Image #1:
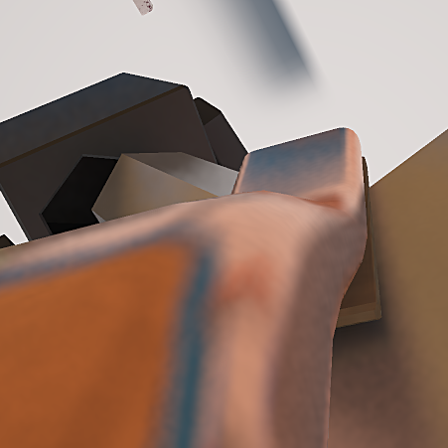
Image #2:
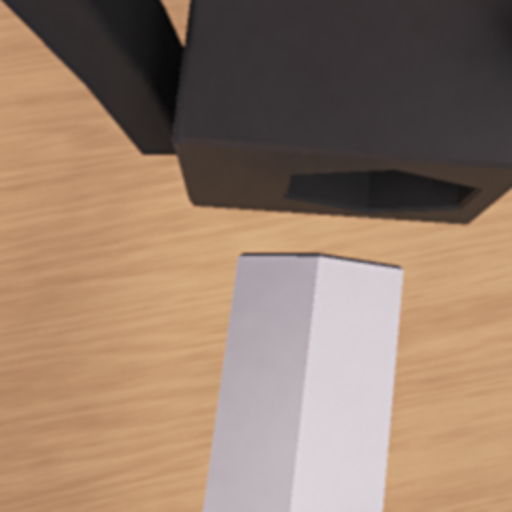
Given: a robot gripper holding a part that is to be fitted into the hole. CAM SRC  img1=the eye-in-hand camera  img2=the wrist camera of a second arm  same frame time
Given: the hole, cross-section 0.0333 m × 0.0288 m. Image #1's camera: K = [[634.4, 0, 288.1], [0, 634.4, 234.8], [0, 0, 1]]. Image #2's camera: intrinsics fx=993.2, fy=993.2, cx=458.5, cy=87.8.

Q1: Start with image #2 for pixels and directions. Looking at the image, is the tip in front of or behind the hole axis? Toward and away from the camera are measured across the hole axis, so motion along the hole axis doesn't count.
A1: behind
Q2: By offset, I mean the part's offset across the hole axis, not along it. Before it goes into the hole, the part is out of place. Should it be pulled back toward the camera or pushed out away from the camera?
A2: Pulled back
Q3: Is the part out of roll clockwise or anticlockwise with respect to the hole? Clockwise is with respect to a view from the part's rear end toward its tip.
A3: anticlockwise
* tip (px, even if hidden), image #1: (151, 204)
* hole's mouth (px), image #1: (112, 216)
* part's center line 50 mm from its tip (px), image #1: (251, 263)
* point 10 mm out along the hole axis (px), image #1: (123, 227)
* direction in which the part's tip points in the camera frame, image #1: [-0.52, -0.24, 0.82]
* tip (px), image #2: (323, 264)
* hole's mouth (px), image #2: (379, 193)
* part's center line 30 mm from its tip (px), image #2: (301, 467)
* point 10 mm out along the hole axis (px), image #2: (376, 256)
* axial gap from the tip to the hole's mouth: 11.5 mm
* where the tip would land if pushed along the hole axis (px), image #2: (328, 193)
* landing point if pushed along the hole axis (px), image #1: (137, 194)
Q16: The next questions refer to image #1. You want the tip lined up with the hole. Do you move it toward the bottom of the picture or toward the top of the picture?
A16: down
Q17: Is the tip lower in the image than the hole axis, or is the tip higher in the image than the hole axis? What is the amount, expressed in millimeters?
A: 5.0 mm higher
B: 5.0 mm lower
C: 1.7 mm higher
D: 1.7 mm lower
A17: A
